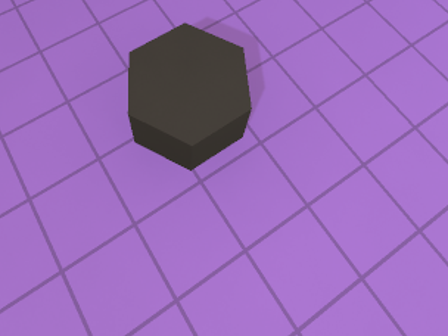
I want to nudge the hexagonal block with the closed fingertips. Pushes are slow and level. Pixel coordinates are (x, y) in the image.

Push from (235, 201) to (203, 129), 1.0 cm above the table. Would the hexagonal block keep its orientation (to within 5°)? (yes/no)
yes
